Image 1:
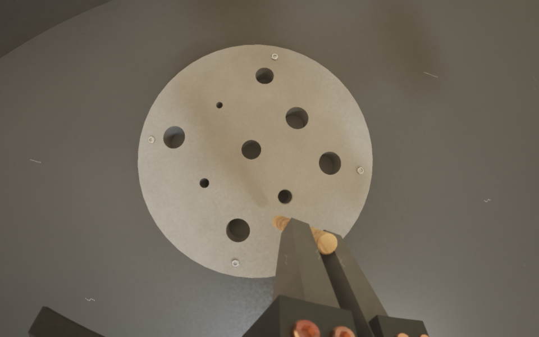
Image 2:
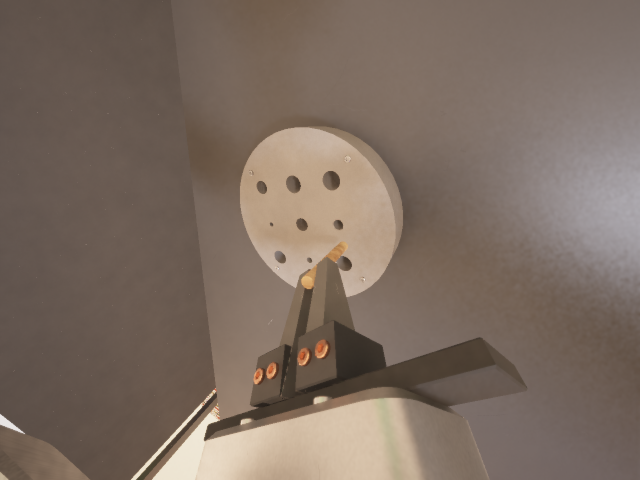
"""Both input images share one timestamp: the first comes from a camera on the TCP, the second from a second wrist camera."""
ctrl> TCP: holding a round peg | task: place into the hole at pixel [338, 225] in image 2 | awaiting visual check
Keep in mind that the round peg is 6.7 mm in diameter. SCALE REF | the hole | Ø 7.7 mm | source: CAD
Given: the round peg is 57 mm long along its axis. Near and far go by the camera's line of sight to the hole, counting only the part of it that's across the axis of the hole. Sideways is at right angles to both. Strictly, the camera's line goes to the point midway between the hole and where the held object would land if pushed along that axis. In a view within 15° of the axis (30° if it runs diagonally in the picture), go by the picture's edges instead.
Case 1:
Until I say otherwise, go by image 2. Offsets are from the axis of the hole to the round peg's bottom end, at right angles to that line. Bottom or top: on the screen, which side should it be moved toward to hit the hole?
top
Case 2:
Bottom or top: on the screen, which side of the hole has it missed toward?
bottom
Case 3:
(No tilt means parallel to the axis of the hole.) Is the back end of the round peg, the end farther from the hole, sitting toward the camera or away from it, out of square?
Toward the camera
